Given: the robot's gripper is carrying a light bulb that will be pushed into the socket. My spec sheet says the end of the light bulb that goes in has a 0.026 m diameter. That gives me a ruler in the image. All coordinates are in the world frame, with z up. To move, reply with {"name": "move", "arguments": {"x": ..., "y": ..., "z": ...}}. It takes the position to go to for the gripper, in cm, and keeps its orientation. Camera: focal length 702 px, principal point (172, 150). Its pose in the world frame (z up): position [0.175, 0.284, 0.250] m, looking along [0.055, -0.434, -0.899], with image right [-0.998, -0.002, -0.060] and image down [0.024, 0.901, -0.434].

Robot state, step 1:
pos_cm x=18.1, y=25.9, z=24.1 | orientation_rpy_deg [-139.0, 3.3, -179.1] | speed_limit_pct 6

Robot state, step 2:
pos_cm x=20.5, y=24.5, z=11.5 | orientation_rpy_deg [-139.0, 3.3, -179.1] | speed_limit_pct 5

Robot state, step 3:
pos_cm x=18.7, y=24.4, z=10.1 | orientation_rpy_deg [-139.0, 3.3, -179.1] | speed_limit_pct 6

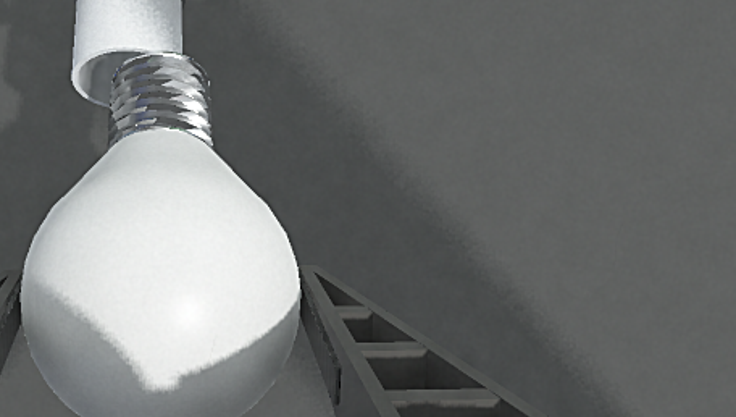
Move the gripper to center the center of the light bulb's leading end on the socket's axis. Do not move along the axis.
{"name": "move", "arguments": {"x": 19.6, "y": 24.4, "z": 9.7}}

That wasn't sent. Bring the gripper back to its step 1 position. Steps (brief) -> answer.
Now at x=18.7, y=24.4, z=10.1
Move by x=-0.6, y=1.5, z=14.0
x: 18.7 - 0.6 = 18.1
y: 24.4 + 1.5 = 25.9
z: 10.1 + 14.0 = 24.1
Answer: {"name": "move", "arguments": {"x": 18.1, "y": 25.9, "z": 24.1}}
